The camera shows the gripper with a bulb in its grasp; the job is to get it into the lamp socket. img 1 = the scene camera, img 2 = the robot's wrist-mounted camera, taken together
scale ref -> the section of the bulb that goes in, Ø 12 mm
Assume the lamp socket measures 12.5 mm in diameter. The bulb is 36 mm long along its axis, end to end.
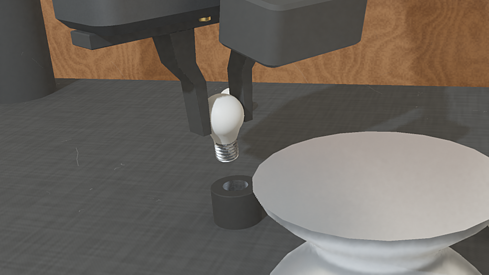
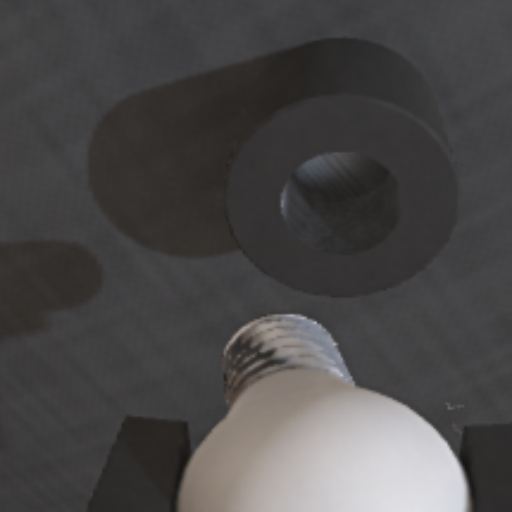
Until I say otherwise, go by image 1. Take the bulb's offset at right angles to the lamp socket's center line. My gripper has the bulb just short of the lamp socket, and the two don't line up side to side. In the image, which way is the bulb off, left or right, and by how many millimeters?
Left, 3 mm
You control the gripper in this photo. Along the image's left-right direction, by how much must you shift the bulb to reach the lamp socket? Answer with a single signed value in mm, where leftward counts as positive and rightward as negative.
-3 mm
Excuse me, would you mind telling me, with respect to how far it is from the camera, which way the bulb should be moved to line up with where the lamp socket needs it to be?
Nearer the camera
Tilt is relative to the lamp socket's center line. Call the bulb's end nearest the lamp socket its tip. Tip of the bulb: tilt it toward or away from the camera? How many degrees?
Toward, 16°
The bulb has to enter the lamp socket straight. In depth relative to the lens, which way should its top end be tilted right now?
Away from the lens
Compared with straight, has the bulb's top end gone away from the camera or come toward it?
Toward
